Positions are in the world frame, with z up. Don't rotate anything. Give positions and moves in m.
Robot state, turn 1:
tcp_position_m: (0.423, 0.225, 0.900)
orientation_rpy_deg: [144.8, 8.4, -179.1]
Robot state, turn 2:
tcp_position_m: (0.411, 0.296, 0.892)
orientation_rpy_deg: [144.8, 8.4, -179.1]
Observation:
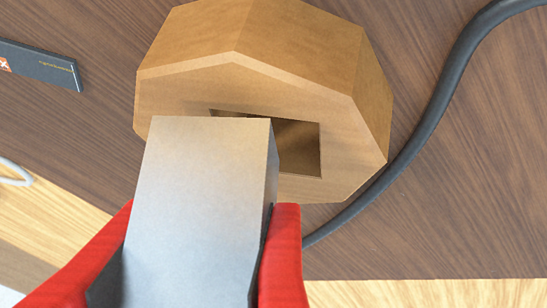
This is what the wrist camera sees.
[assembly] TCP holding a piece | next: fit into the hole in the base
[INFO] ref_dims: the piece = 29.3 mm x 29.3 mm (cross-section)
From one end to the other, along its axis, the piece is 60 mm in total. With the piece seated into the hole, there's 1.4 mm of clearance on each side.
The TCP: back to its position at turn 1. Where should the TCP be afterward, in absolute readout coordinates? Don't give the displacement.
(0.423, 0.225, 0.900)

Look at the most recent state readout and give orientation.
[144.8, 8.4, -179.1]

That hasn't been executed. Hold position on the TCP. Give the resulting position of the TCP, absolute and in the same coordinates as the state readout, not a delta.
(0.411, 0.296, 0.892)

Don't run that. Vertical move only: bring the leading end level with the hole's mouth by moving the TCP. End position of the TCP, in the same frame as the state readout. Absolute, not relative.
(0.411, 0.296, 0.882)
